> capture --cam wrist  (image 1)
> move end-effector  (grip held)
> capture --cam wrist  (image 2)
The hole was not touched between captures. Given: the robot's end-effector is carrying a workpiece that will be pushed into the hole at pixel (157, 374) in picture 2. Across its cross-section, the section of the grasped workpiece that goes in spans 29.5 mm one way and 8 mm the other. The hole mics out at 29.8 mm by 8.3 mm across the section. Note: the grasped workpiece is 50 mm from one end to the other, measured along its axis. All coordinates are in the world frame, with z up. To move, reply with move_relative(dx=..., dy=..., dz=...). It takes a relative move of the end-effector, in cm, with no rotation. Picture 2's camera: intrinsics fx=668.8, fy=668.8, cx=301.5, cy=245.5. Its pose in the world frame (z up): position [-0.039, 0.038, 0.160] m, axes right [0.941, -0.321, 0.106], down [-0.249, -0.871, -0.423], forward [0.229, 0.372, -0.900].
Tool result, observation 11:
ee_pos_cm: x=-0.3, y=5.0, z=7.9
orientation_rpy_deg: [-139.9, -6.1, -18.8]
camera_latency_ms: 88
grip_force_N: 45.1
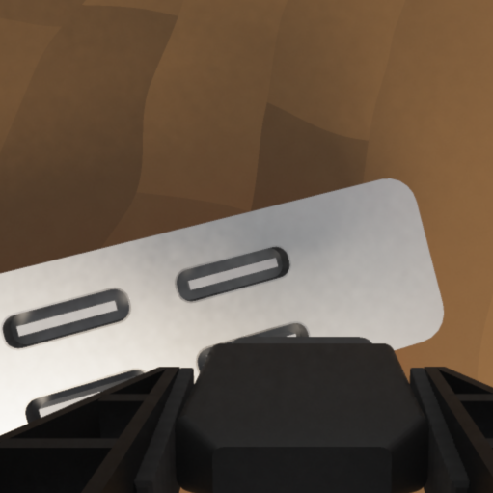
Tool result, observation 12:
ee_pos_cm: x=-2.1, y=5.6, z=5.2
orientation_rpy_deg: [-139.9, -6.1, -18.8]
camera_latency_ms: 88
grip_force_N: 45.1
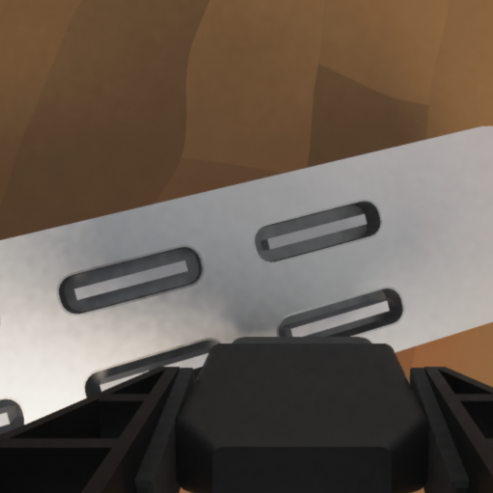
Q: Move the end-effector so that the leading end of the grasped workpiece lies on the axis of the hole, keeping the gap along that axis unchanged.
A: move_relative(dx=-2.8, dy=0.2, dz=0.1)
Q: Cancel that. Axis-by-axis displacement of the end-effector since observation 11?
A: x=-1.8, y=0.6, z=-2.7
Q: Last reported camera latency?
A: 88 ms
